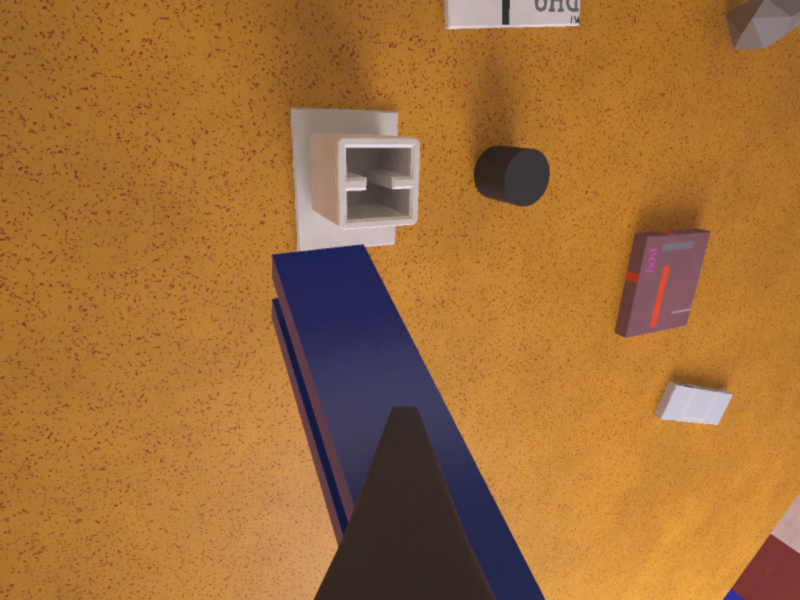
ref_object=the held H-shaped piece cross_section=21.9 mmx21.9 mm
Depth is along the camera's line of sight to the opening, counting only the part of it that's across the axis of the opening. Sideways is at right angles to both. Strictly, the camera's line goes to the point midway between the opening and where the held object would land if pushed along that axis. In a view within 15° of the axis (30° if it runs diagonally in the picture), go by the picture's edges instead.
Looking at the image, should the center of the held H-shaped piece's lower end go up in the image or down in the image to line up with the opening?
up
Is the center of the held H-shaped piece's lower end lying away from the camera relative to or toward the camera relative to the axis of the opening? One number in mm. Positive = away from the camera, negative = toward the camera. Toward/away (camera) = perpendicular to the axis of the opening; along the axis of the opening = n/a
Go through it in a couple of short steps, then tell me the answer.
Tip at [316, 282], opening at [380, 183]
Gap along the axis ≈ 49.1 mm
Pushed straight in, it lands at [274, 238]
Its miss has a component of 67.8 px toward the camera
Scale that way ≈ 2.78 px/mm
Offset = 67.8 / 2.78 = 24.4 mm
Final answer: -24.4
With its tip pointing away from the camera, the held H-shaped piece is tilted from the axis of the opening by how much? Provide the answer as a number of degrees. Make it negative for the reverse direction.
-14
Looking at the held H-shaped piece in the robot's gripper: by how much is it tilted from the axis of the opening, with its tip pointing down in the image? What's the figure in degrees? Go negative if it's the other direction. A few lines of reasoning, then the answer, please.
Tip at [316, 282]
30 mm back along its center line: [354, 379]
If it were straight, that would be at [360, 327]
The difference has a component of 55.6 px down in the image
At about 4.82 px/mm, that's 55.6 / 4.82 = 11.5 mm
Its rear end leans asin(11.5 / 30) = 23° that way, so its tip points up in the image
Final answer: -23
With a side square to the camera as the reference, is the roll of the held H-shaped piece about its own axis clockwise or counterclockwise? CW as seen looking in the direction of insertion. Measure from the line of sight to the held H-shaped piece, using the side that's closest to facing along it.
clockwise
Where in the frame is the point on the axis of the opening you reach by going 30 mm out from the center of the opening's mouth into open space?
[419, 196]
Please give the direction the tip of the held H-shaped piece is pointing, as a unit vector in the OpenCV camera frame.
[-0.38, -0.70, 0.60]
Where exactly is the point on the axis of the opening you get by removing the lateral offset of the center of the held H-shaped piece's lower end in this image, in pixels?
[452, 206]
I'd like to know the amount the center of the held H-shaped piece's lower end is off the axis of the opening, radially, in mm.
42.1 mm
